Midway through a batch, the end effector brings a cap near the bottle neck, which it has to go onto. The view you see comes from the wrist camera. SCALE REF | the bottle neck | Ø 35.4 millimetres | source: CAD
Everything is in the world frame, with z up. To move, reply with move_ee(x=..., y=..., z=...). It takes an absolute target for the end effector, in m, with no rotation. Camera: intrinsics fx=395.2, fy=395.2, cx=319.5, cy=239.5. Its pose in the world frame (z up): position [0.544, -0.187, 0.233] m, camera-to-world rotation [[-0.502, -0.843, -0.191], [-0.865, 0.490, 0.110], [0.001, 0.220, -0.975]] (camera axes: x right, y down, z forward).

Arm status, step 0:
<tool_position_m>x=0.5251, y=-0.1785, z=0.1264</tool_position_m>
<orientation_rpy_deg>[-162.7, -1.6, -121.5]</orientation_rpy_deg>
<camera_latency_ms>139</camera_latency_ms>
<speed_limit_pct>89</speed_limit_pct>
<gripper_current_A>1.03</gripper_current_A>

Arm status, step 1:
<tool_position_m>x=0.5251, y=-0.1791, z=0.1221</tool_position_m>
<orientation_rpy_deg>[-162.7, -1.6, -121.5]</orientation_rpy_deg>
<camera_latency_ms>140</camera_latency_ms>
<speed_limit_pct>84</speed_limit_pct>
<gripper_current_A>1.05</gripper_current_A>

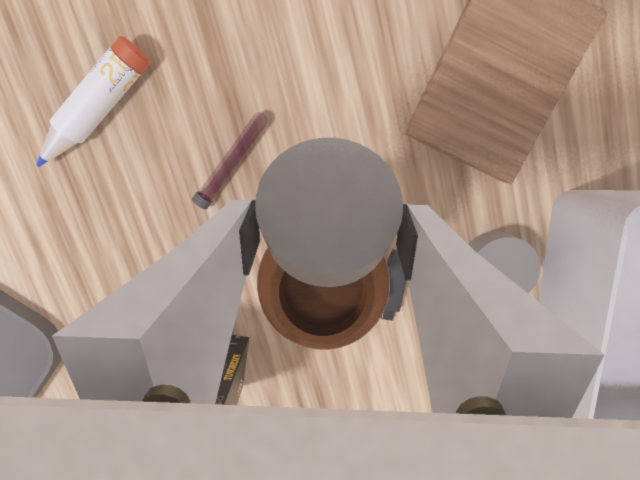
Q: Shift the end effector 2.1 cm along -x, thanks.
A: move_ee(x=0.5041, y=-0.1791, z=0.1221)
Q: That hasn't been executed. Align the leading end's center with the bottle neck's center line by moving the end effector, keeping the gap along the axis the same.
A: move_ee(x=0.5069, y=-0.1668, z=0.1266)
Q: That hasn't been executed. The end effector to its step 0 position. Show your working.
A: Now at x=0.5251, y=-0.1791, z=0.1221
Move by x=0.0000, y=0.0006, z=0.0043
x: 0.5251 + 0.0000 = 0.5251
y: -0.1791 + 0.0006 = -0.1785
z: 0.1221 + 0.0043 = 0.1264
Final answer: move_ee(x=0.5251, y=-0.1785, z=0.1264)
